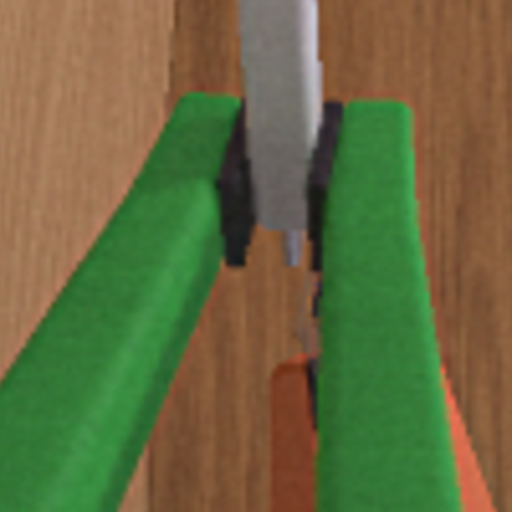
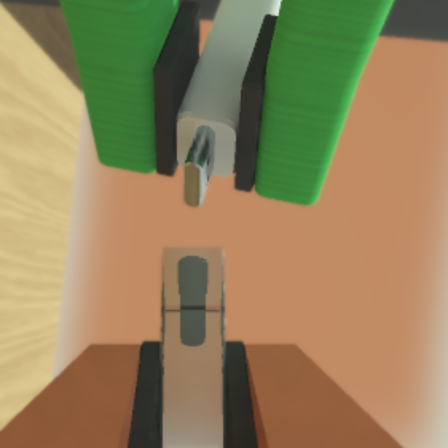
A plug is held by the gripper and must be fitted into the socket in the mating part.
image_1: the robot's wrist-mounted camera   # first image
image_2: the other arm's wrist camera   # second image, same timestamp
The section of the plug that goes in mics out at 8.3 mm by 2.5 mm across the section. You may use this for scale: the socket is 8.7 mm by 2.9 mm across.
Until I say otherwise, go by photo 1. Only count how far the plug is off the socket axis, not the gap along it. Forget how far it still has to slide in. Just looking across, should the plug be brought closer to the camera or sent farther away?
farther away
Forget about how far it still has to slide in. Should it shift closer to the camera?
No
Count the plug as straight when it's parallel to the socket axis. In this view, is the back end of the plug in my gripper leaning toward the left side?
No
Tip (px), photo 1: (293, 247)
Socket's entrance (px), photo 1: (322, 297)
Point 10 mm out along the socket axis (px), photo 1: (301, 245)
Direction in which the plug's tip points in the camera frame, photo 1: [0.00, 0.88, 0.48]
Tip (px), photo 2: (192, 186)
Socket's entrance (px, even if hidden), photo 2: (192, 278)
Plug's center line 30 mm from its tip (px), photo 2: (244, 36)
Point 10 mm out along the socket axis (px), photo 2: (192, 213)
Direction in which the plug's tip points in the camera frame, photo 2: [-0.25, 0.80, -0.55]
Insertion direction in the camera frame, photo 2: [0.00, 0.84, -0.54]
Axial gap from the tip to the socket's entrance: 12.1 mm
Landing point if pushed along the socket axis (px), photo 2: (192, 265)
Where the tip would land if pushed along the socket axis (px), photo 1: (319, 310)
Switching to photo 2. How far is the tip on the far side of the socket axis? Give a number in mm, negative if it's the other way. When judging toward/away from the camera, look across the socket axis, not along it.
-2.7
